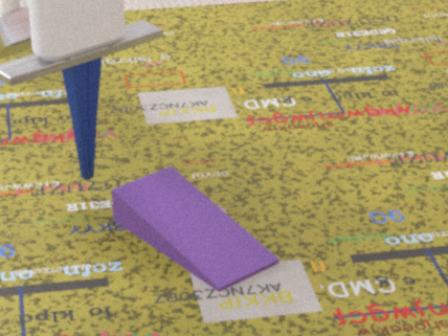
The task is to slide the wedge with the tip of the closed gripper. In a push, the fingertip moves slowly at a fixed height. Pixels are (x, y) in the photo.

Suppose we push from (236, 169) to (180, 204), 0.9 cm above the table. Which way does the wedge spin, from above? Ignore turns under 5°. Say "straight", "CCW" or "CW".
CCW
